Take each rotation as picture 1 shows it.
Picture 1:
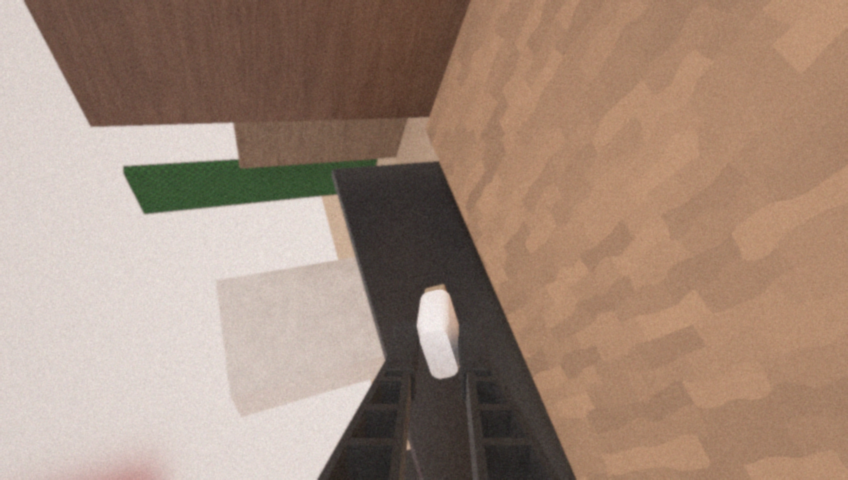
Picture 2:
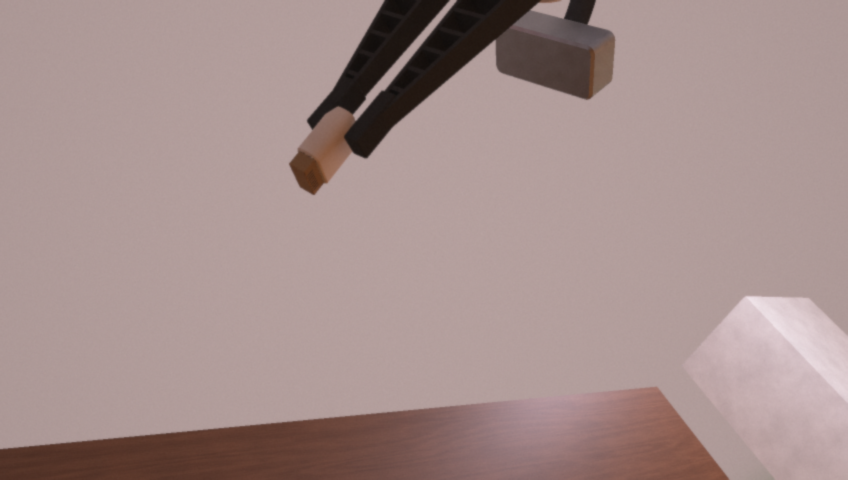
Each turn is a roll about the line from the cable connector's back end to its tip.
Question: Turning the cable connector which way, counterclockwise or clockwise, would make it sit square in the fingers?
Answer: clockwise

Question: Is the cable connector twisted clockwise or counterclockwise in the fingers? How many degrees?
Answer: counterclockwise, 16°
